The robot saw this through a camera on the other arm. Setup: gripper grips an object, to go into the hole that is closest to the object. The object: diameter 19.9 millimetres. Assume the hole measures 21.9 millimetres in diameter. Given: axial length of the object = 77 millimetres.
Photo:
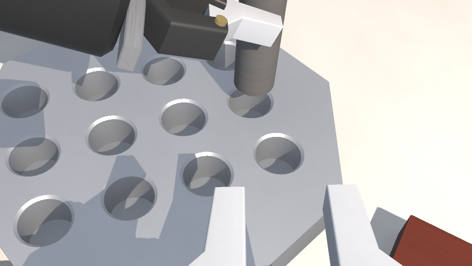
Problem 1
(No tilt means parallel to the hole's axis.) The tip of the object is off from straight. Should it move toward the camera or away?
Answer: toward
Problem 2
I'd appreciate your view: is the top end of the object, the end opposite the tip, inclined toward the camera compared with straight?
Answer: Yes
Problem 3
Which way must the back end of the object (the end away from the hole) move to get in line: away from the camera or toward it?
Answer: Away from the camera
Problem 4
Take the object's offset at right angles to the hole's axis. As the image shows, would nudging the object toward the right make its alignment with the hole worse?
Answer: Yes
